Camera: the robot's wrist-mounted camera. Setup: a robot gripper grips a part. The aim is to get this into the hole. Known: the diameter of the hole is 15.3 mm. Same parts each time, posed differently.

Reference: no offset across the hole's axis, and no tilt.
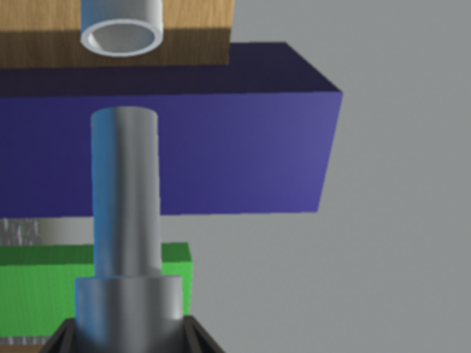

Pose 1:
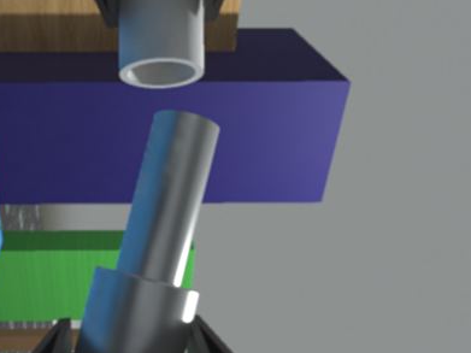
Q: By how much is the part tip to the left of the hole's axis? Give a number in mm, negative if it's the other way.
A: -5.5
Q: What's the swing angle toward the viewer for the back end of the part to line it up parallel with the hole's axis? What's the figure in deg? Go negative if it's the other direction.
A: -2
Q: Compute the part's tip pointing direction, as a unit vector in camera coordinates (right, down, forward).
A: [0.25, -0.97, 0.04]

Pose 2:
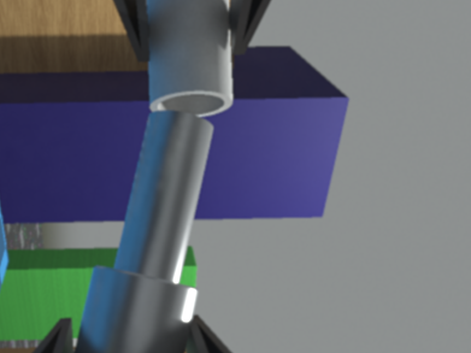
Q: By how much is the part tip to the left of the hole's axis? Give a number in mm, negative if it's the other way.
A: 2.4
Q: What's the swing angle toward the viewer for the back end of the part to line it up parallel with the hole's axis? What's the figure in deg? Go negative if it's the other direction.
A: -3
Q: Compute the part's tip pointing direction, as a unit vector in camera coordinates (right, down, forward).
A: [0.22, -0.97, 0.07]

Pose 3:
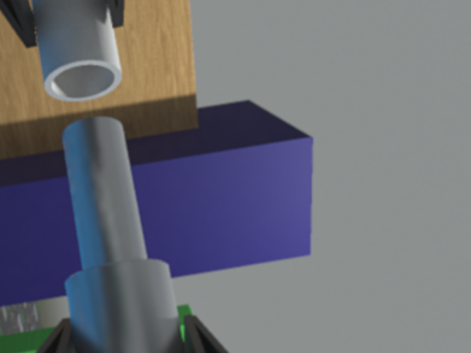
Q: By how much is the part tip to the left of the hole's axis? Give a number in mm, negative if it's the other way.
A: -0.1
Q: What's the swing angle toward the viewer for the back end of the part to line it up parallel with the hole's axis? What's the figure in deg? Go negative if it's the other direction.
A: -4
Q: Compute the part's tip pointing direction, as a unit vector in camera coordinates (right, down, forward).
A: [-0.17, -0.95, 0.26]

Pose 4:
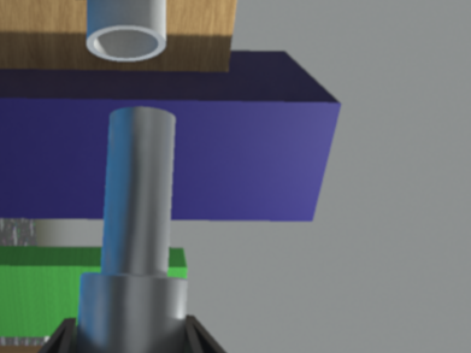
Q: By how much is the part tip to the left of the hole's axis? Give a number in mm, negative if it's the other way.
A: -3.8
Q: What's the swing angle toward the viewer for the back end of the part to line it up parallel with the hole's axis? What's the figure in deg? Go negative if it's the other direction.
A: -1
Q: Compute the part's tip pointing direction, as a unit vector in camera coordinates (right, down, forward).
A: [0.06, -1.00, 0.08]
